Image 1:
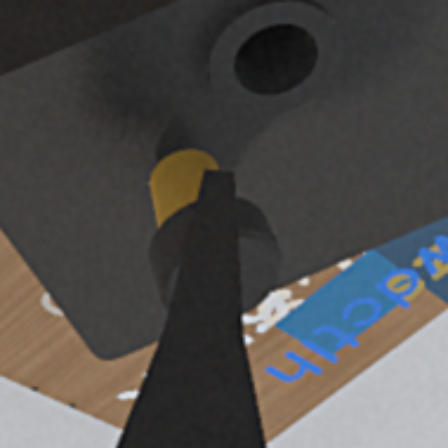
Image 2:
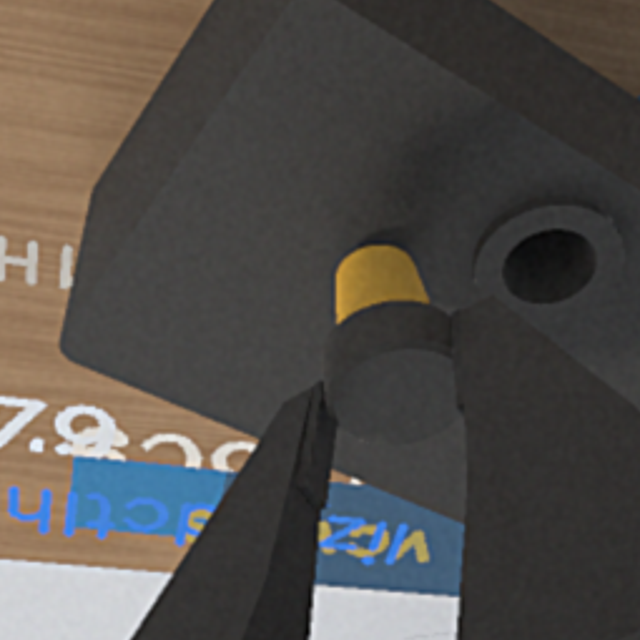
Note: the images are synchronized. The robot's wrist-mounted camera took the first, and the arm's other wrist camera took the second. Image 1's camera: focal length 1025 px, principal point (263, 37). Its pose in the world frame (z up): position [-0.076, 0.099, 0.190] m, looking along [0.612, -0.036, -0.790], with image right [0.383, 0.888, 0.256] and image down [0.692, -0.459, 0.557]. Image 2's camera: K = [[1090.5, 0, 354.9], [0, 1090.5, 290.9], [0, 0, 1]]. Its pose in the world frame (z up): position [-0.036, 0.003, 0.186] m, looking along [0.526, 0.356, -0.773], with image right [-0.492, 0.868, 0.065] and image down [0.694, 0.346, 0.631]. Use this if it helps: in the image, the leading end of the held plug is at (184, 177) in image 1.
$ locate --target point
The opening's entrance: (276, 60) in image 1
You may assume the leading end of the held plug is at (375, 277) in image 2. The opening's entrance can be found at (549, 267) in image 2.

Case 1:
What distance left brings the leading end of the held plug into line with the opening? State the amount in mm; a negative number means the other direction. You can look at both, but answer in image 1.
-23.1

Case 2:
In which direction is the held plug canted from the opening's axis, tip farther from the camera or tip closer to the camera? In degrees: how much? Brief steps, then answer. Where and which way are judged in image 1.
If it were straight, the held plug would be seen about 44° from end-on
It's seen about 42° from end-on
Its rear end leans 44 - 42 = 2° closer to the camera, so its tip points farther from the camera
=> farther, 2 degrees

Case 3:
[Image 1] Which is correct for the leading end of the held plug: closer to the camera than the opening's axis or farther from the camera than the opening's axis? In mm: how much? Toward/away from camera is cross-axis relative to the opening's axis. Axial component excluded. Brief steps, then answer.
Image 1: tip at (184, 177), opening at (276, 60)
Image 2: tip at (375, 277), opening at (549, 267)
Let g be the gap along the axis, d the offset away from image 1's camera, and s the offset to the right in image 1
s ≈ -23.1 mm
In image 1 it looks 12.6 mm out along the axis: 0.63 g + 0.77 d + 0.08 s = 12.6
In image 2 it looks -26.6 mm across the axis (right is positive): -0.86 d + 0.52 s = -26.6
Solving: g = 2.2 mm, d = 17.0 mm
=> farther, 17.0 mm
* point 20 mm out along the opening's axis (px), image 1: (309, 130)
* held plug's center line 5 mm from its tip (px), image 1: (190, 194)
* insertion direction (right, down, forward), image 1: [-0.26, -0.56, 0.79]
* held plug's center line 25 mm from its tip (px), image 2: (399, 387)
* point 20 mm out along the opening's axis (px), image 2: (576, 349)
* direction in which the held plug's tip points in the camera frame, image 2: [-0.12, -0.64, 0.76]
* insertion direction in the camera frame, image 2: [-0.07, -0.63, 0.77]
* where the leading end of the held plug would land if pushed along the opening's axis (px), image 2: (374, 269)
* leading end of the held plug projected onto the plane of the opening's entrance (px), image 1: (182, 170)

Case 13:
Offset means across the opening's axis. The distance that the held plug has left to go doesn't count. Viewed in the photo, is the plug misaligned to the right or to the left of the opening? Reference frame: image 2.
Left
